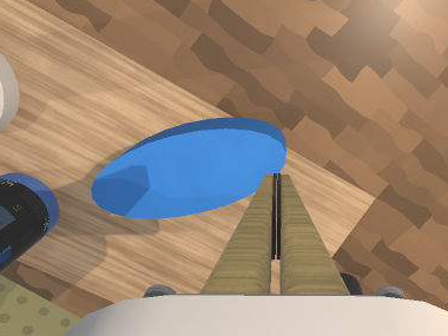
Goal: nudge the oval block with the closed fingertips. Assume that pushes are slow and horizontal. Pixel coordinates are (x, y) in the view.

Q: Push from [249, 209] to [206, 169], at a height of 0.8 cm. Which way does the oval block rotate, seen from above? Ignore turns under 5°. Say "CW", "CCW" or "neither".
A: neither
